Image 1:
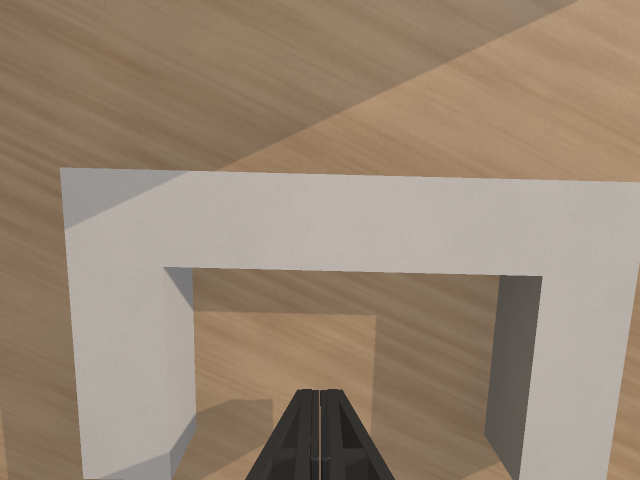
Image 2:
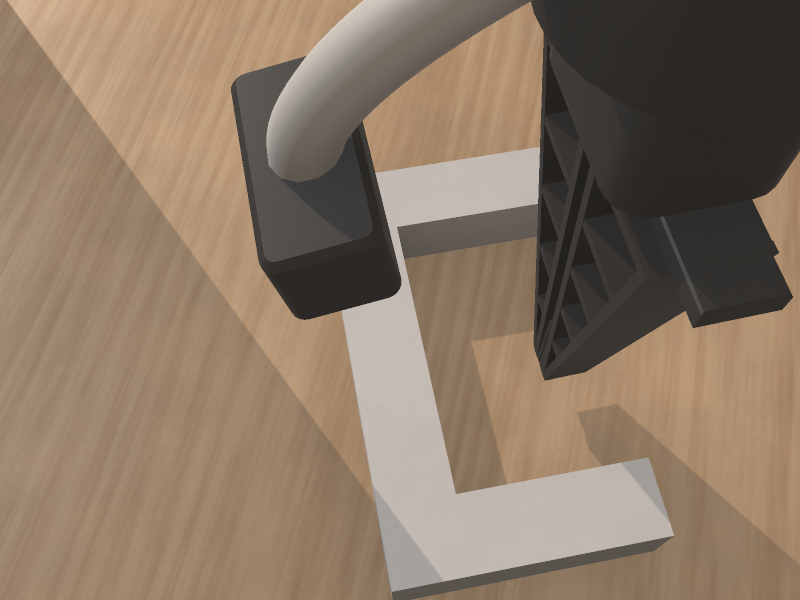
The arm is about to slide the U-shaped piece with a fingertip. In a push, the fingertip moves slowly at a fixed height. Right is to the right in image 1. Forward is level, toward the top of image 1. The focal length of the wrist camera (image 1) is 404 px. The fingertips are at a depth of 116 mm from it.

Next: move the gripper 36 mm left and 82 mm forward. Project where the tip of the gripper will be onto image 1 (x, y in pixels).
(176, 115)

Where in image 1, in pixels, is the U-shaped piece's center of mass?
(348, 286)

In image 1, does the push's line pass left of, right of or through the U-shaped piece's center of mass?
Left of it

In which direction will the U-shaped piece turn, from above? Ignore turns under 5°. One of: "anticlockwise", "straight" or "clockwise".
clockwise
